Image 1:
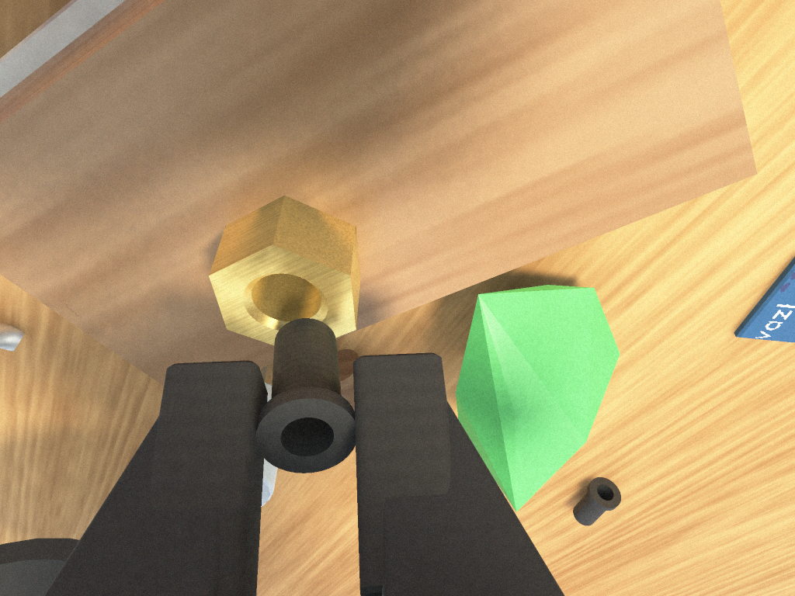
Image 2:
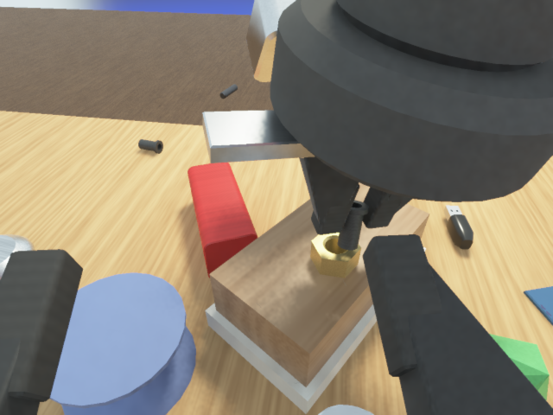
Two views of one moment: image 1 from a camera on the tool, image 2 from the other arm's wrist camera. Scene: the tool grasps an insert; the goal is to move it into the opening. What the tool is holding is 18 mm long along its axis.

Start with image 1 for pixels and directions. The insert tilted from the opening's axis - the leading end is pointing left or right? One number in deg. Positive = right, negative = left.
-5
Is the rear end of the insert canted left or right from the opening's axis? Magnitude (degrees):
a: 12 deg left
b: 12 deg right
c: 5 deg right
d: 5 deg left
c
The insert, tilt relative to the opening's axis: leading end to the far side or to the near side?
far side
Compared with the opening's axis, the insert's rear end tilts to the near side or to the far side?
near side
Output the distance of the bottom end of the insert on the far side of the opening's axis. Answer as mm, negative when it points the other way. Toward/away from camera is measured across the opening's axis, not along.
+3.9
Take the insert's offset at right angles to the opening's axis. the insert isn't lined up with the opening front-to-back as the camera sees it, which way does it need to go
forward, toward the camera
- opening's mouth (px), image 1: (285, 304)
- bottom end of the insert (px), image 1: (305, 343)
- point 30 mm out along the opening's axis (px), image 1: (242, 516)
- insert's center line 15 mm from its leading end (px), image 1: (307, 417)
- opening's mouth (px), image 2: (336, 244)
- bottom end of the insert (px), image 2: (347, 245)
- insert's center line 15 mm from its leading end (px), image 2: (353, 212)
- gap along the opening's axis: 3.2 mm
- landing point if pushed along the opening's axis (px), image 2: (346, 250)
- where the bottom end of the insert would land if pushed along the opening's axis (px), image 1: (308, 326)
